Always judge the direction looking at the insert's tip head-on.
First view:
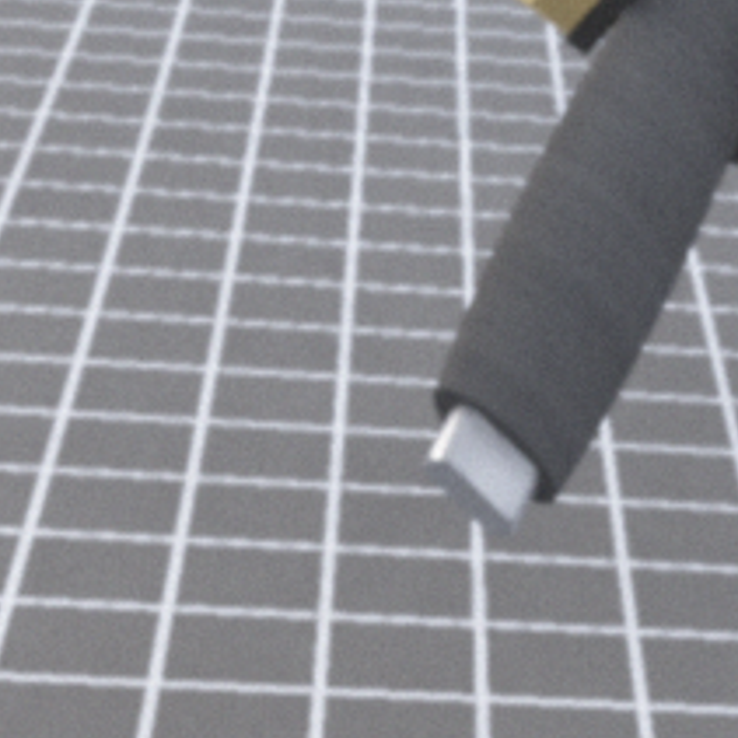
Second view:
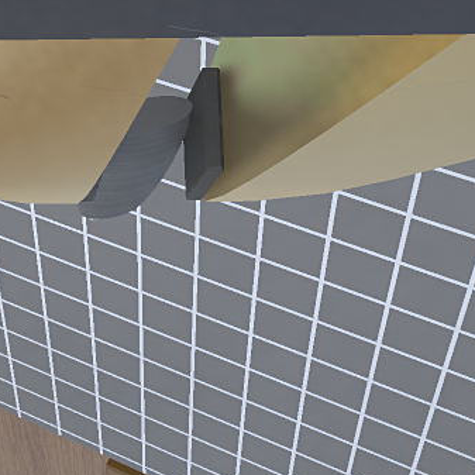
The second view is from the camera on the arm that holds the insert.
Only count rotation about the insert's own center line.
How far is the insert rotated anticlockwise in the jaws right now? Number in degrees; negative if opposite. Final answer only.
-11
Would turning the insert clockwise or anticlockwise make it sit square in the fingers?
Anticlockwise
